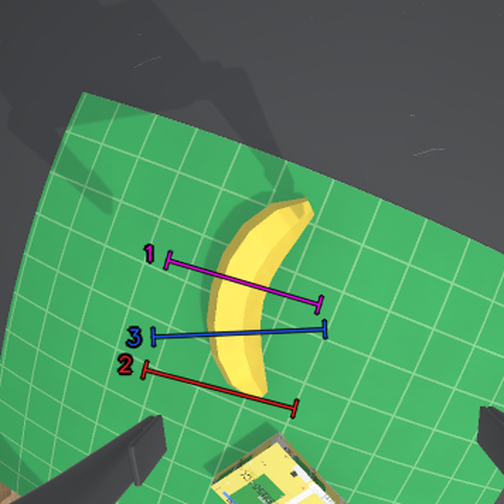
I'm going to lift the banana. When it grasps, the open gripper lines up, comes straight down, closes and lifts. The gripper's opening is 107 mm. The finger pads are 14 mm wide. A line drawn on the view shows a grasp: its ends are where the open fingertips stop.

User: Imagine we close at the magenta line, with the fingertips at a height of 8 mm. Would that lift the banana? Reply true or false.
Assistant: true
